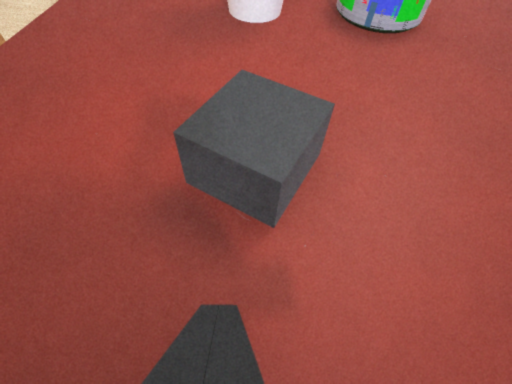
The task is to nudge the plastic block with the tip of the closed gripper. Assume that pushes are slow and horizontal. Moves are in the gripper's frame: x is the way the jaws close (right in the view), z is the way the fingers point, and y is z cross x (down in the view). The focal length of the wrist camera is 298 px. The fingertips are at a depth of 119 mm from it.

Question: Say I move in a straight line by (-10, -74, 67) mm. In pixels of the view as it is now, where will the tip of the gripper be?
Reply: (212, 144)

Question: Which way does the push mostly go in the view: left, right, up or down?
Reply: up

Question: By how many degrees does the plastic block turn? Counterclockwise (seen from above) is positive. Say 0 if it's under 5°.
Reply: -40
